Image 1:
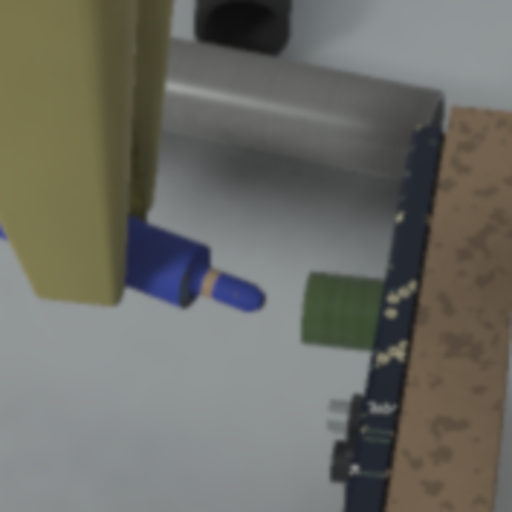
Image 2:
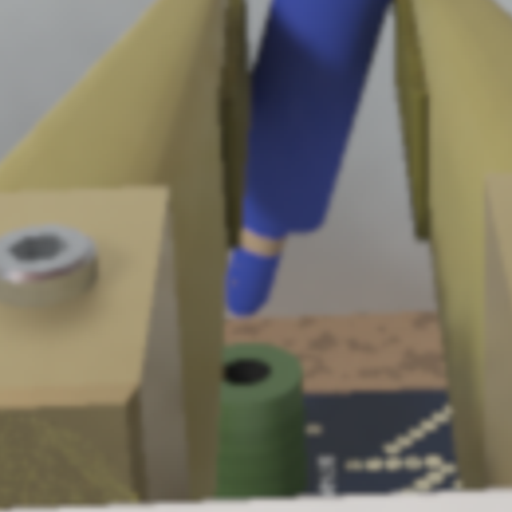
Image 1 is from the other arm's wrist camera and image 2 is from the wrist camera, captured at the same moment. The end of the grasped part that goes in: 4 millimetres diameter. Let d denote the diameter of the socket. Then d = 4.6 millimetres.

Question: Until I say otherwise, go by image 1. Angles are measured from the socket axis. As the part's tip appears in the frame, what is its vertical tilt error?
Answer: Tip tilted down

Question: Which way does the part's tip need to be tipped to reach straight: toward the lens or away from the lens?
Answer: Away from the lens, by 10°.

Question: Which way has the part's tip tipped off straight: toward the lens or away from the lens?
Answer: Toward the lens, by 10°.
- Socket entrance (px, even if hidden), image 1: (307, 307)
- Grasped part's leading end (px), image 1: (262, 302)
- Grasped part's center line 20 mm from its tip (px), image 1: (133, 253)
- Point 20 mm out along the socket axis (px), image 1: (161, 291)
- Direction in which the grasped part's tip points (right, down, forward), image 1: [0.90, 0.31, -0.30]
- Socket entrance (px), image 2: (245, 372)
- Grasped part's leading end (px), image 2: (241, 309)
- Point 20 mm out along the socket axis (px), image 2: (233, 160)
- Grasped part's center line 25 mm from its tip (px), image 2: (317, 46)
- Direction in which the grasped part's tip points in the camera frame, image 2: [-0.26, 0.90, 0.34]
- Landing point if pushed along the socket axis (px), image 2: (244, 372)
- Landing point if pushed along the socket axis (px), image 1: (307, 307)

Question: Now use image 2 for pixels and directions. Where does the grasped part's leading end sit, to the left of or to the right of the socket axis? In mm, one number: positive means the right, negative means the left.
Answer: 0
